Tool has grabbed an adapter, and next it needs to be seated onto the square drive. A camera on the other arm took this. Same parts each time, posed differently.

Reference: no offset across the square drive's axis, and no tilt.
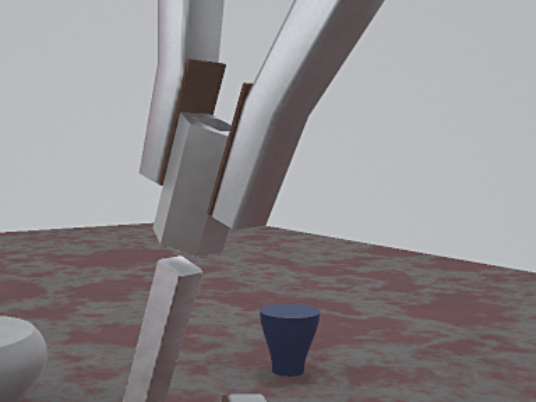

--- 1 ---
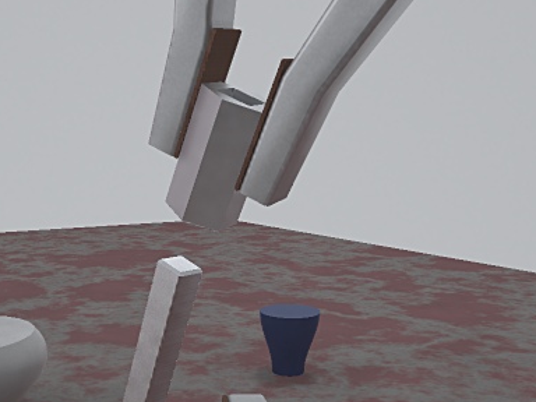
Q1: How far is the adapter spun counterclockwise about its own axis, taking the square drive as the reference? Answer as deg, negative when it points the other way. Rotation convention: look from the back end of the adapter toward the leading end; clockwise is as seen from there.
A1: 14.8

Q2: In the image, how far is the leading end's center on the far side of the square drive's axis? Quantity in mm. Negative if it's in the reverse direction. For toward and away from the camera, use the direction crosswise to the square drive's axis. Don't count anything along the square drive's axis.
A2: 2

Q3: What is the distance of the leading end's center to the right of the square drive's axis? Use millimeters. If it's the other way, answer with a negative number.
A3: 2

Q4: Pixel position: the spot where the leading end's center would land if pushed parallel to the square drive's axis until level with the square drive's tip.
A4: [187, 262]

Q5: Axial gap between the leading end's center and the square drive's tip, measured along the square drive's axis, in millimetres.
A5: 15 mm

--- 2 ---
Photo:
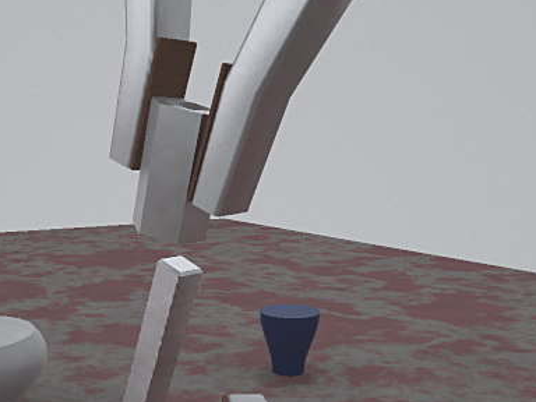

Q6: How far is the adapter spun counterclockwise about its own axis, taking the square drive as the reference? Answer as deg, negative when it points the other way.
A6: -0.7

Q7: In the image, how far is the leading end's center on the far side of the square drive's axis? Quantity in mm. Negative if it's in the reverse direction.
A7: -6

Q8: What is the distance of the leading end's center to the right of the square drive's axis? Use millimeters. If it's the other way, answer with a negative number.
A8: -5

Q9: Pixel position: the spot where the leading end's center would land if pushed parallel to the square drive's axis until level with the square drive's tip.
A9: [159, 267]

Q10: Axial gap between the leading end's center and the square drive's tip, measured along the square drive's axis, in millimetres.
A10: 10 mm

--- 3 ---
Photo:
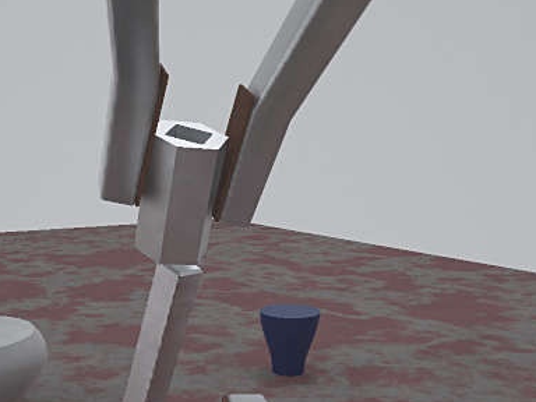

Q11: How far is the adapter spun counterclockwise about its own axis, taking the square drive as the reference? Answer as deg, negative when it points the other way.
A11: 30.3

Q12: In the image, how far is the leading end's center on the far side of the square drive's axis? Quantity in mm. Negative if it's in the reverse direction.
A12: -2

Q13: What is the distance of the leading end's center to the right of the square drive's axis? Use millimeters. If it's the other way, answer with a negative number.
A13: -4

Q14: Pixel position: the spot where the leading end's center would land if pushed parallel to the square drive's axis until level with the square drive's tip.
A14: [167, 262]

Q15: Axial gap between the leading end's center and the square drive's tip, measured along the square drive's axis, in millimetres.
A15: 4 mm

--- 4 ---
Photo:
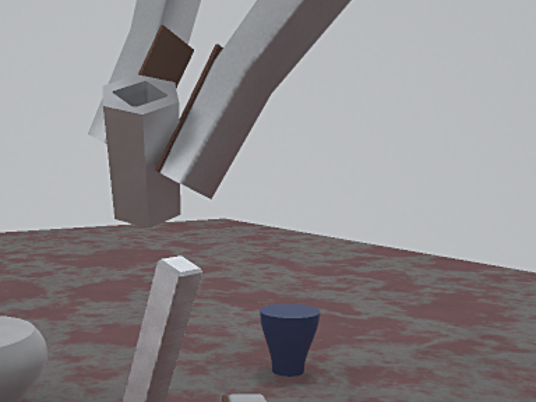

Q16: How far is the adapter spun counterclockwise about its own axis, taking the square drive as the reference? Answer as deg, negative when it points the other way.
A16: -6.2

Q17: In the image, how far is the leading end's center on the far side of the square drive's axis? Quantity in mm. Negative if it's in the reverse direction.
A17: 3

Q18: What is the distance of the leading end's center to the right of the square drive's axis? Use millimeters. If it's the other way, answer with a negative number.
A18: -13

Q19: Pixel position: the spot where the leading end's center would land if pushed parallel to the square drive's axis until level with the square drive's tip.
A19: [137, 248]

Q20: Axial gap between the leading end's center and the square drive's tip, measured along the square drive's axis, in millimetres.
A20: 12 mm

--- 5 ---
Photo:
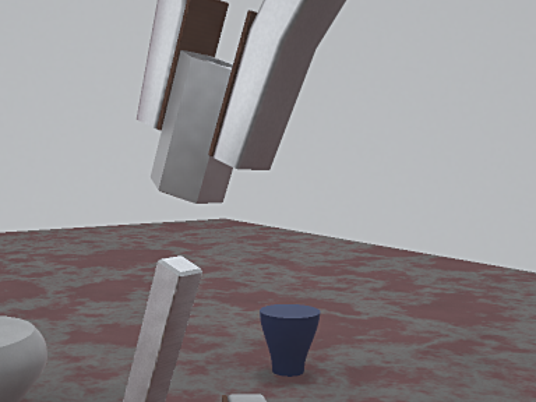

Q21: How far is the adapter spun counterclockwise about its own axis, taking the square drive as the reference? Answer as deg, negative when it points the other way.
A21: 0.0

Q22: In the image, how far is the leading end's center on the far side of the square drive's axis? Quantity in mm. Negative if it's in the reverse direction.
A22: -2

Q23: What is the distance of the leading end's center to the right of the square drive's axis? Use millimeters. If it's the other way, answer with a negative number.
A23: -4

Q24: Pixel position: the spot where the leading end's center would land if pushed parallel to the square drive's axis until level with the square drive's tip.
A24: [167, 263]

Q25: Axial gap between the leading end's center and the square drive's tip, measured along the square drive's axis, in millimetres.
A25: 21 mm

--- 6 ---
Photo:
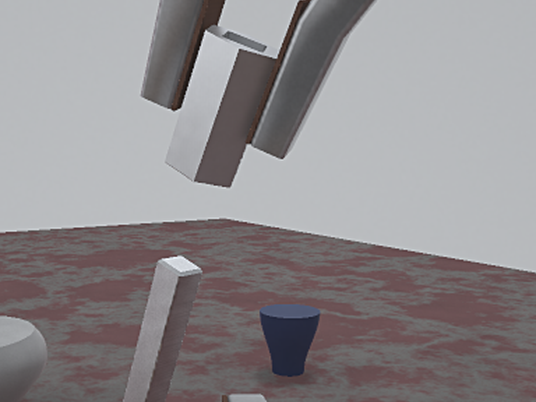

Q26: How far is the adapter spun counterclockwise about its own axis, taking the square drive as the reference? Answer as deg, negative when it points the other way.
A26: 35.3

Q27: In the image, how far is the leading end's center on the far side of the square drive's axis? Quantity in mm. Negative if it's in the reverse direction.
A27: -2

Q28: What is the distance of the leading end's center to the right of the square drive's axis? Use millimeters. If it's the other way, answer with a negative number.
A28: -1

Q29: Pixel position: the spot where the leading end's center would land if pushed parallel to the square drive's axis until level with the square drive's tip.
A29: [175, 265]

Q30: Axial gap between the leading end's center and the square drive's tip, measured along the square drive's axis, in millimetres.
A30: 27 mm

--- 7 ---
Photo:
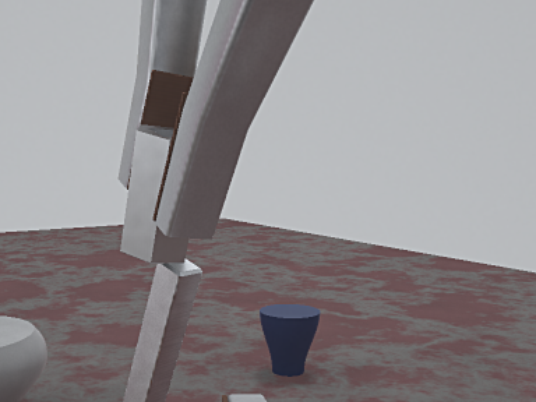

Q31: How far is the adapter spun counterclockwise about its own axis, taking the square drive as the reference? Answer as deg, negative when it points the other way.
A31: -17.5

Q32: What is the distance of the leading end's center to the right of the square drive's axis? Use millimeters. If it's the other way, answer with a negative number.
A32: -8

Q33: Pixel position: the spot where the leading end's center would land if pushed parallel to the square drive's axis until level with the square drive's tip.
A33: [152, 256]

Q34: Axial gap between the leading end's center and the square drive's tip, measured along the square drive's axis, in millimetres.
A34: 1 mm
